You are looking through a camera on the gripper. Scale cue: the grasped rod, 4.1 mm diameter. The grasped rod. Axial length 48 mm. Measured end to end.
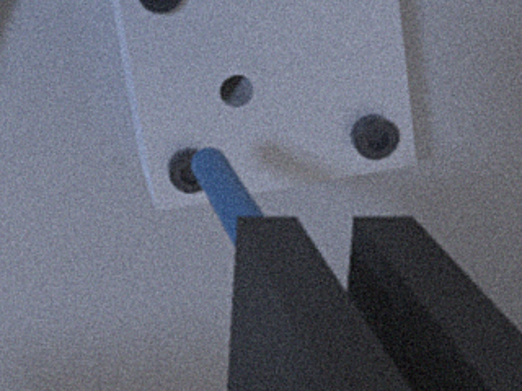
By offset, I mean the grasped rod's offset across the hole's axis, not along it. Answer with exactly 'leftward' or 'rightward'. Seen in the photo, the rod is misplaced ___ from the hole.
leftward
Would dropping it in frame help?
No
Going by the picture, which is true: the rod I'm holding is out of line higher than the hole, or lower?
lower
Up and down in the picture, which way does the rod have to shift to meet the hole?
Up
